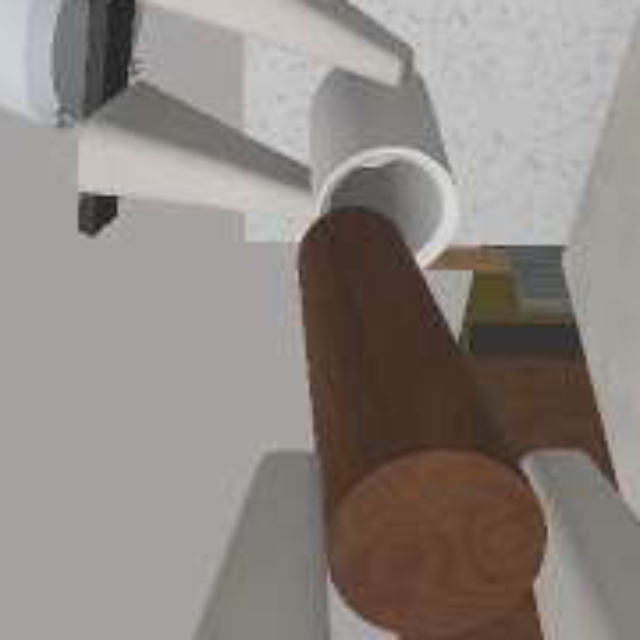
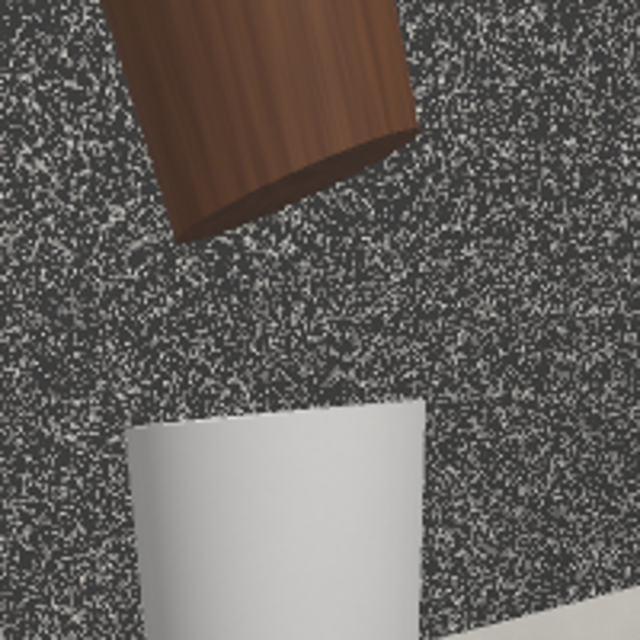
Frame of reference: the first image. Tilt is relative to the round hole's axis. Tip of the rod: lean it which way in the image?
Right
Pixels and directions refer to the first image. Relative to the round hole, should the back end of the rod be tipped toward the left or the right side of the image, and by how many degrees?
Toward the left side, 3 degrees
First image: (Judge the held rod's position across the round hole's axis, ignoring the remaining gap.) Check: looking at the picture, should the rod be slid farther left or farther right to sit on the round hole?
Farther right
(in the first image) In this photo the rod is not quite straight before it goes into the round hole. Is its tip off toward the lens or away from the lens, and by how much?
Away from the lens, 15°
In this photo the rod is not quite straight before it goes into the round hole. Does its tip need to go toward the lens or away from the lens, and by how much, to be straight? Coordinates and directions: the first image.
Toward the lens, 15°
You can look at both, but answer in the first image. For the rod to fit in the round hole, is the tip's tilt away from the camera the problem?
Yes
